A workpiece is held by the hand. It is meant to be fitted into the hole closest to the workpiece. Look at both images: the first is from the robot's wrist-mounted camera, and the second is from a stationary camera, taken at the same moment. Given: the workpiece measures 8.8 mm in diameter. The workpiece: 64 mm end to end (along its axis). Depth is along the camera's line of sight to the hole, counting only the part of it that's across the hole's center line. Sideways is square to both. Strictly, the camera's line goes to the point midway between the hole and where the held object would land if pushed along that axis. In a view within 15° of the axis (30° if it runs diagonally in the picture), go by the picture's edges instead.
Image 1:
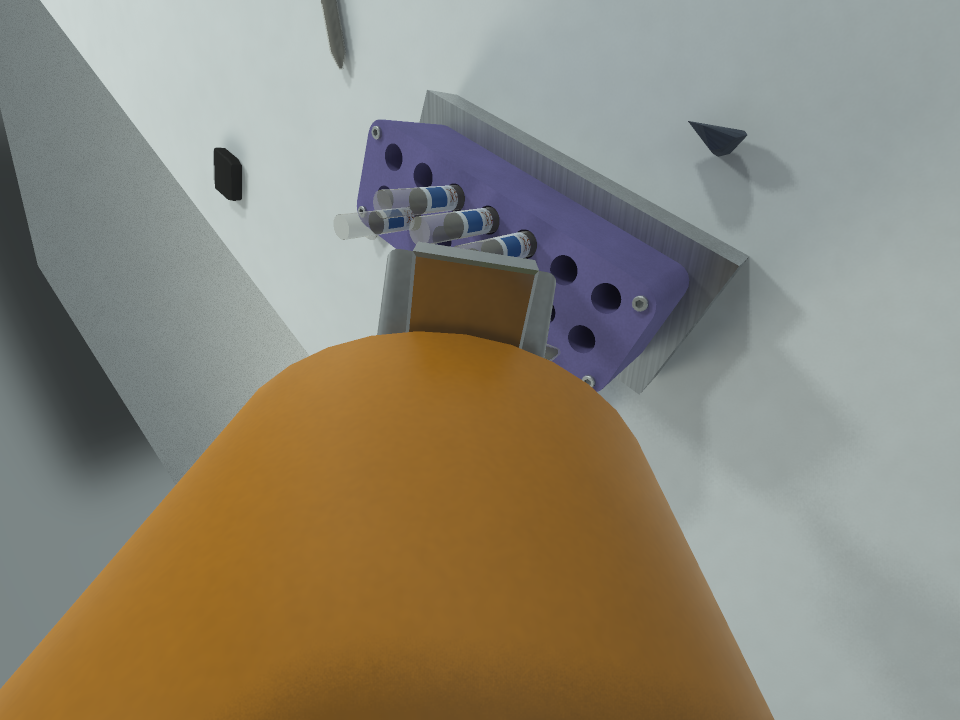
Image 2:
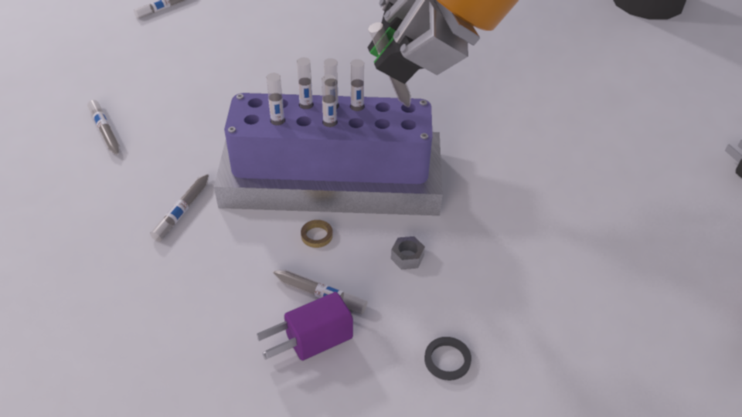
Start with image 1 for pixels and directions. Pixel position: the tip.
(558,351)
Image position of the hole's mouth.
(581,339)
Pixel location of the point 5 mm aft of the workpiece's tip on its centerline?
(546,353)
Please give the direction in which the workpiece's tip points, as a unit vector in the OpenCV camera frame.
[0.84, -0.13, 0.53]
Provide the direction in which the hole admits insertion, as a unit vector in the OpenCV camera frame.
[0.60, -0.32, 0.73]
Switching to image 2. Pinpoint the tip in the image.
(408,106)
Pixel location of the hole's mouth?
(408,124)
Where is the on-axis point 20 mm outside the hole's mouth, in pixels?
(410,100)
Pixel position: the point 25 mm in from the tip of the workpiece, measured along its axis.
(396,77)
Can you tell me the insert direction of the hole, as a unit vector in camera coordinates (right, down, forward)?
[-0.02, 0.68, 0.73]
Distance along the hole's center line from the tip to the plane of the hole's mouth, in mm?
15.7 mm
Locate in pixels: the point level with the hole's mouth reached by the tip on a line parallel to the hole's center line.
(407,124)
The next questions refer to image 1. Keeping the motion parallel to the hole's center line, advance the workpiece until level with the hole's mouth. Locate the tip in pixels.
(579,337)
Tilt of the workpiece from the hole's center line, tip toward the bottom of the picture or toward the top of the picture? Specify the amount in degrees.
18° down
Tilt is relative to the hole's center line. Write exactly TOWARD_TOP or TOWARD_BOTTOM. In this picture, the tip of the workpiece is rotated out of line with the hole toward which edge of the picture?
TOWARD_BOTTOM
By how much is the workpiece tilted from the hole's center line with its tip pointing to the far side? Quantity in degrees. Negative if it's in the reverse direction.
-11
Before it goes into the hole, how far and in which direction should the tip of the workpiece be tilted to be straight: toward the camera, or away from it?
11° away from the camera
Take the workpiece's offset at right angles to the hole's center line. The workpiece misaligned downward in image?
No
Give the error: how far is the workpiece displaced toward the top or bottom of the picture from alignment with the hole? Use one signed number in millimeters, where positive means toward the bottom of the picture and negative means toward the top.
-0.8 mm
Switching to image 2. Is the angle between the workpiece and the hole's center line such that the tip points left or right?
Right
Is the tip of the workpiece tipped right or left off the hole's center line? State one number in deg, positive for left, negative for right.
-20
